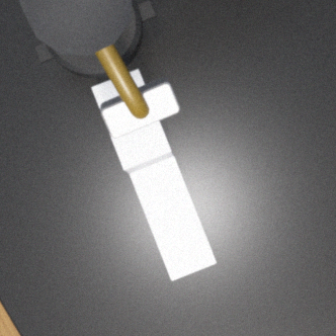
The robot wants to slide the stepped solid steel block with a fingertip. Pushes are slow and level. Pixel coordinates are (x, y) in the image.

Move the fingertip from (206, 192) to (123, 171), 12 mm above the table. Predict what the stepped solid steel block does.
It slides, and turns clockwise by about 30° (seen from above).
